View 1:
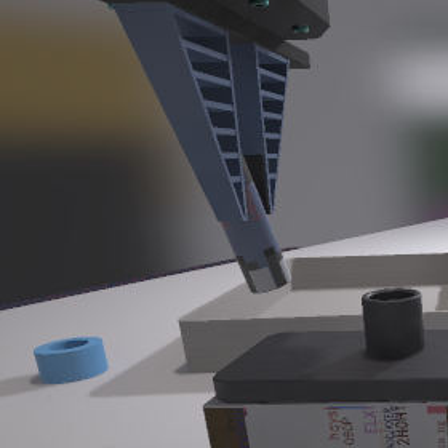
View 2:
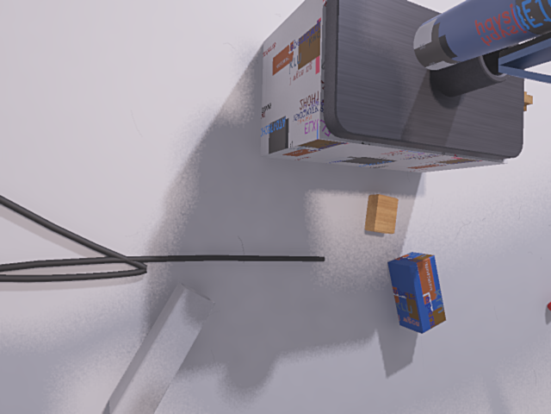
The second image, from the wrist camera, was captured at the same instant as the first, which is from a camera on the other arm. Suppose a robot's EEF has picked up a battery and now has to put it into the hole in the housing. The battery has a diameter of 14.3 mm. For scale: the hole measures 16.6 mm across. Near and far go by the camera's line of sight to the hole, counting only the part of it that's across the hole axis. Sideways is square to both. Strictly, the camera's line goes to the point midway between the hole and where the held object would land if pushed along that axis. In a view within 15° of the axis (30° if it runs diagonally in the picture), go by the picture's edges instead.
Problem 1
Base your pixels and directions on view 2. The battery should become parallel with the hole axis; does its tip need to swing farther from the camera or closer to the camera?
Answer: Closer

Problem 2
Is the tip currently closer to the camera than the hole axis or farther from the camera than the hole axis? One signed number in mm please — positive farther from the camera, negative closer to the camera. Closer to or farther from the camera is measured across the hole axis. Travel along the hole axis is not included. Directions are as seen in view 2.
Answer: -39.3

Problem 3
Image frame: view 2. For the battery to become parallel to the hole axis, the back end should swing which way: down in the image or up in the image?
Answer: Up
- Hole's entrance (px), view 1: x=391, y=294
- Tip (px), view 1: x=271, y=285
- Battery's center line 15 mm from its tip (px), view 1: x=254, y=244
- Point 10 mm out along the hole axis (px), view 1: x=389, y=267
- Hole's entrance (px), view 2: x=497, y=52
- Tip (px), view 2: x=433, y=45
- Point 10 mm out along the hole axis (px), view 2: x=526, y=40
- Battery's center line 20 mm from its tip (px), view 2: x=487, y=22
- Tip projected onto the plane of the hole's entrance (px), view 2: x=417, y=53
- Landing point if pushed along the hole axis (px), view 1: x=274, y=302
